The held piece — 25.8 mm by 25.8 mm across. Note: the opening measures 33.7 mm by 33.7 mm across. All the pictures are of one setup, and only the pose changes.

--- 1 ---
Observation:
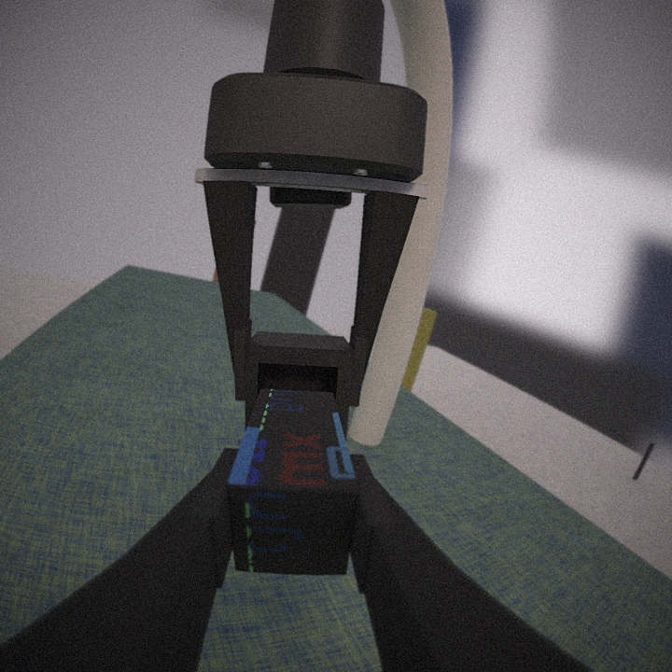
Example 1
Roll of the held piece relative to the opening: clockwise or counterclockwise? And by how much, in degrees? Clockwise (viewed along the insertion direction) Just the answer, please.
0°
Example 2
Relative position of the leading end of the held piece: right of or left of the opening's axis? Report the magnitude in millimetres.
0.0 mm
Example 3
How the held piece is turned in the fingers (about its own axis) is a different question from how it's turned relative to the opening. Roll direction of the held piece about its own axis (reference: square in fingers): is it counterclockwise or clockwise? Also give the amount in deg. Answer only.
0°
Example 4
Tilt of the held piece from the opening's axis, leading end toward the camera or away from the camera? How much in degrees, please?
0°
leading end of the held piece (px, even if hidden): x=295, y=422
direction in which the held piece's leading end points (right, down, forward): [-0.08, -0.15, 0.99]

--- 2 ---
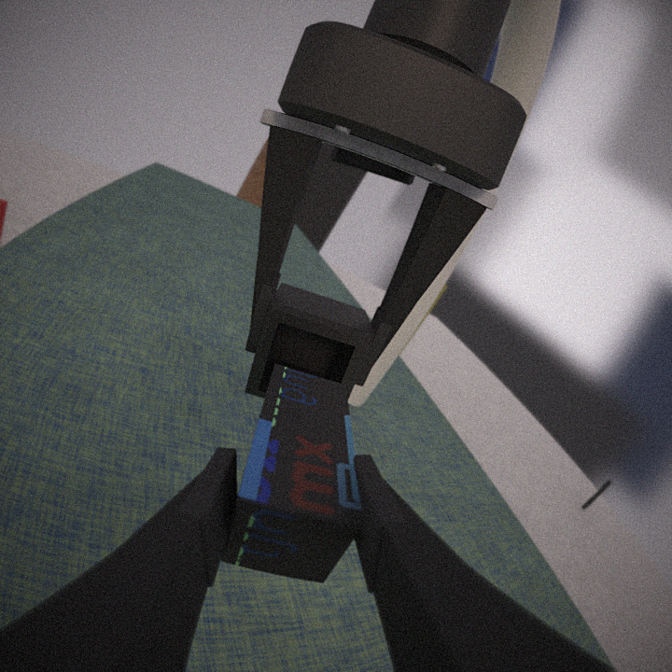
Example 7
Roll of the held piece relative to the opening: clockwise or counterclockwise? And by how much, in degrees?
0°
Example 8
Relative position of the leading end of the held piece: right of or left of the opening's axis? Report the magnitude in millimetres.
left, 0.2 mm
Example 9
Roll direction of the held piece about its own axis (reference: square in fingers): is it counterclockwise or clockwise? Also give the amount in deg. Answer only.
clockwise, 14°
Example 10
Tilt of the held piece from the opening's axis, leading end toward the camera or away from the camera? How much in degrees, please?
0°
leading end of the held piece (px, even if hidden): x=300, y=404
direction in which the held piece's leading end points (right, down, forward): [-0.02, -0.33, 0.94]

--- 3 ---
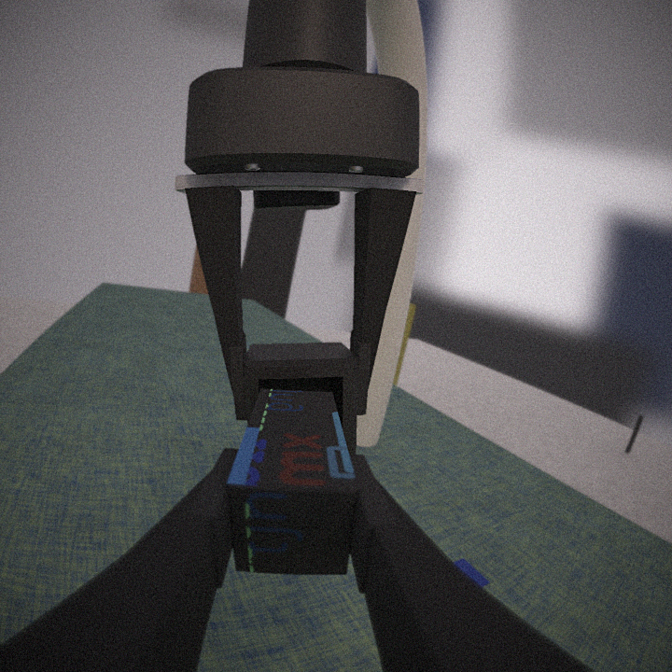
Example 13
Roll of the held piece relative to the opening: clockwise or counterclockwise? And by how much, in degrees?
clockwise, 4°
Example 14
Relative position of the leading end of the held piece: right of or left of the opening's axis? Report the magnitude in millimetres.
left, 2.8 mm
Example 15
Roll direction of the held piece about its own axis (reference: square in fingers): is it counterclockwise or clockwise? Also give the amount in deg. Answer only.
0°
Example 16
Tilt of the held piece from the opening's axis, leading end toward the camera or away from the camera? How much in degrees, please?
0°
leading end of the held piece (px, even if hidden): x=295, y=422
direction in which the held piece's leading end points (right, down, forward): [-0.08, -0.15, 0.99]

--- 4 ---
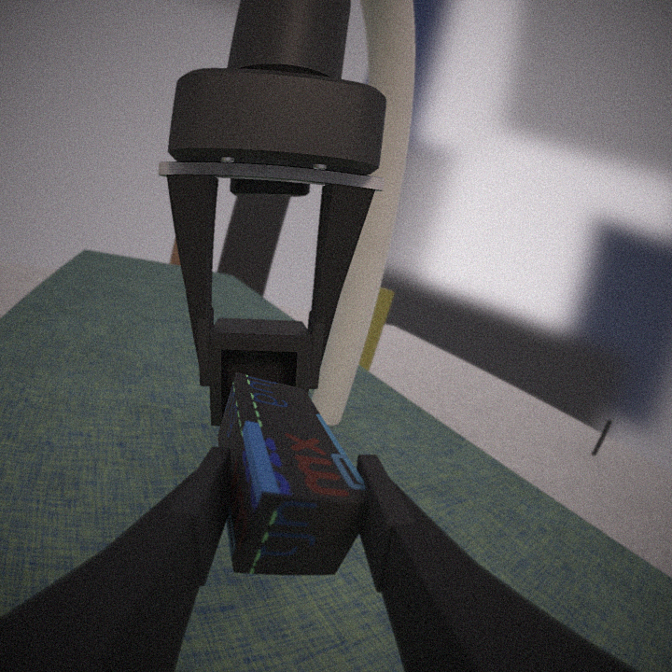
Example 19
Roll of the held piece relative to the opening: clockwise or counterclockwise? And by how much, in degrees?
clockwise, 16°
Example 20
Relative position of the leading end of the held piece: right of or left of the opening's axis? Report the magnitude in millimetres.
right, 0.6 mm
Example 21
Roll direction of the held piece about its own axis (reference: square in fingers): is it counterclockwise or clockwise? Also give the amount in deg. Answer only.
clockwise, 17°
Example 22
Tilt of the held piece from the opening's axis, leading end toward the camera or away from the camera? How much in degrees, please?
toward, 3°
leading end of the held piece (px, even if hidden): x=260, y=412
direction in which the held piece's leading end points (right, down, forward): [-0.32, -0.26, 0.91]

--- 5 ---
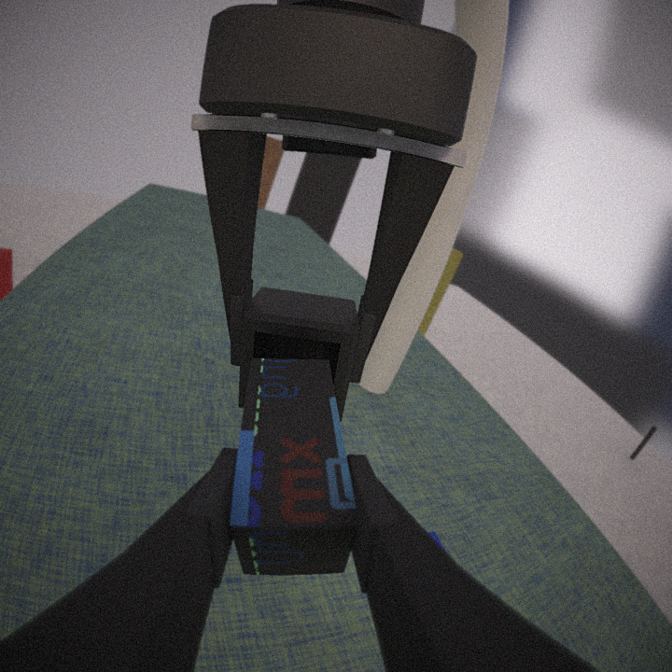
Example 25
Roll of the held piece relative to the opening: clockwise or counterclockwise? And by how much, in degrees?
counterclockwise, 4°
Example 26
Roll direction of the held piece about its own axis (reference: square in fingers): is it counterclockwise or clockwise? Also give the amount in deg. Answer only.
0°
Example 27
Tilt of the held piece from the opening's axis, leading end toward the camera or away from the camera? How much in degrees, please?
toward, 6°
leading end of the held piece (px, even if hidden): x=289, y=388
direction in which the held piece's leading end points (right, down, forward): [-0.10, -0.48, 0.87]

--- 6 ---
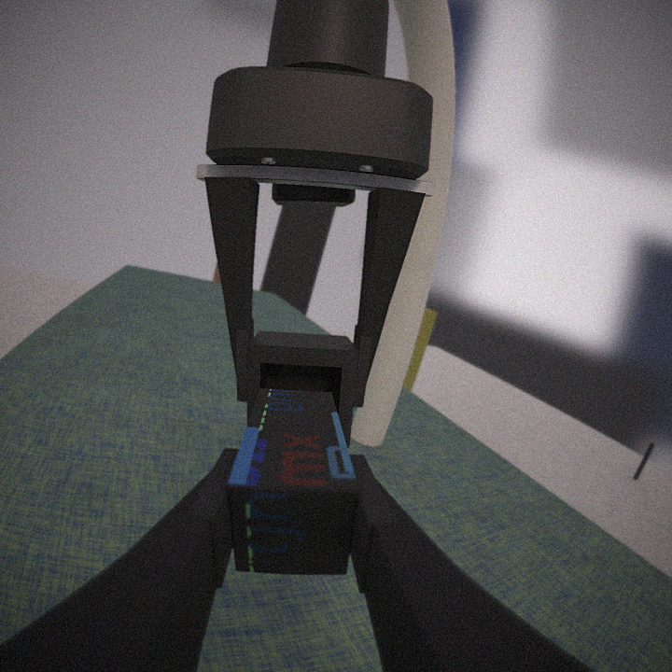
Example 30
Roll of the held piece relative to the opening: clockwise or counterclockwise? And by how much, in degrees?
0°
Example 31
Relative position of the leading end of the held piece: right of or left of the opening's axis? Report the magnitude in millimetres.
left, 1.7 mm
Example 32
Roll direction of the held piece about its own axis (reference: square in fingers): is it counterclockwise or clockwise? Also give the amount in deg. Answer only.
0°
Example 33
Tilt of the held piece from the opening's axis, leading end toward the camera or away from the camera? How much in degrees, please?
0°
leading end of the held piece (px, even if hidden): x=294, y=422
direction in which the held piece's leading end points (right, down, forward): [-0.08, -0.15, 0.98]

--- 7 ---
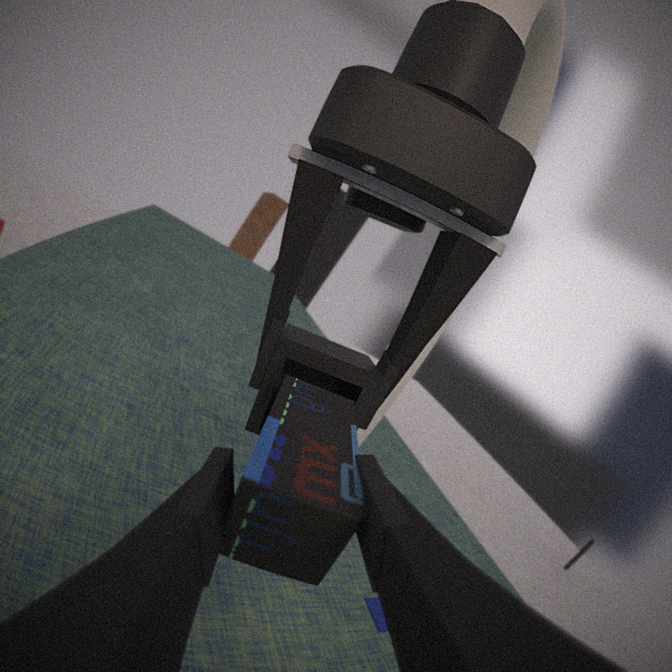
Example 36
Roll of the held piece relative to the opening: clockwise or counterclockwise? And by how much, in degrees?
counterclockwise, 1°
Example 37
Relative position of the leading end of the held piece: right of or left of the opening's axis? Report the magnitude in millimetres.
left, 0.9 mm
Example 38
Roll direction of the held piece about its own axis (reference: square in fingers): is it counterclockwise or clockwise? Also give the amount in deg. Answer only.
clockwise, 18°
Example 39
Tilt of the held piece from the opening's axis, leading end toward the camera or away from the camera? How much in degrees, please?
toward, 3°
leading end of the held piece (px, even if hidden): x=307, y=417
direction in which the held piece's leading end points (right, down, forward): [0.02, -0.21, 0.98]

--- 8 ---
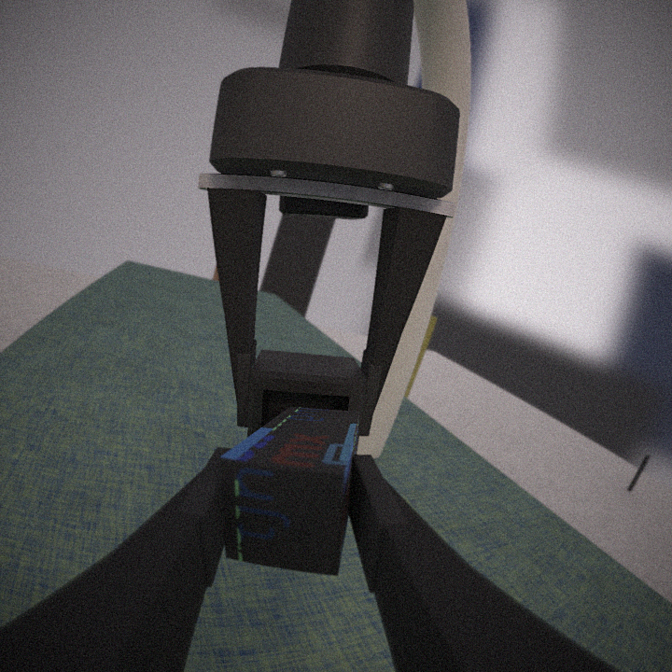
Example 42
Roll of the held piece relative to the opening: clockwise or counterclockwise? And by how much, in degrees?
counterclockwise, 4°
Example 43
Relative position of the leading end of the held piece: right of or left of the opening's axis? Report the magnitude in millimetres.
right, 7.5 mm
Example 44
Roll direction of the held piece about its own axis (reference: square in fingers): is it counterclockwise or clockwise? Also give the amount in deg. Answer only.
counterclockwise, 1°
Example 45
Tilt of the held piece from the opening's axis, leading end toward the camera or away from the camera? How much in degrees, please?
away, 11°
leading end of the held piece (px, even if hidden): x=323, y=442
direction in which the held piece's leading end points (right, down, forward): [0.13, 0.03, 0.99]
